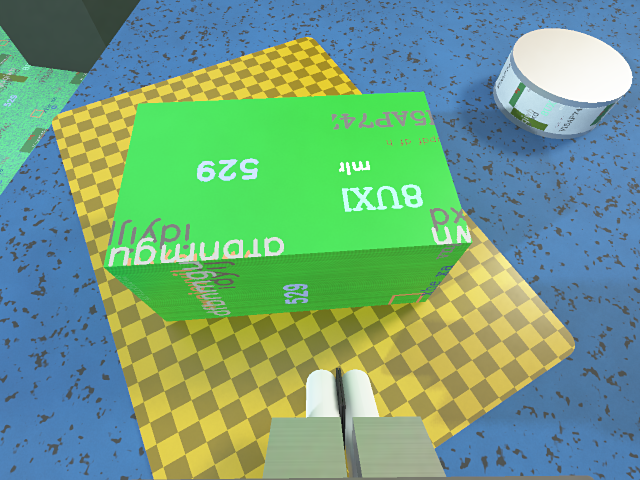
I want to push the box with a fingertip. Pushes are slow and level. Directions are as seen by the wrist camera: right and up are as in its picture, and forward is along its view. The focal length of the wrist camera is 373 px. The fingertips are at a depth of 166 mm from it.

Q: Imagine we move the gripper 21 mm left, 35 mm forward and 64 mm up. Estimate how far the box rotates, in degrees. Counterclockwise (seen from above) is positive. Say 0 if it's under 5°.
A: 0

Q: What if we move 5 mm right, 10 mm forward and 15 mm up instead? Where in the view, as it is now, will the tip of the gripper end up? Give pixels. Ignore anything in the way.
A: [347, 350]

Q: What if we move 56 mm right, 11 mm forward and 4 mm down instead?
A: [455, 388]

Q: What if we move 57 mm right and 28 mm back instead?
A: [494, 421]

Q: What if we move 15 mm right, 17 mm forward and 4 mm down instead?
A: [366, 384]

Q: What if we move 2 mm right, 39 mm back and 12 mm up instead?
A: [350, 402]

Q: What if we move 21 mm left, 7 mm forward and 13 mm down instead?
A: [292, 412]
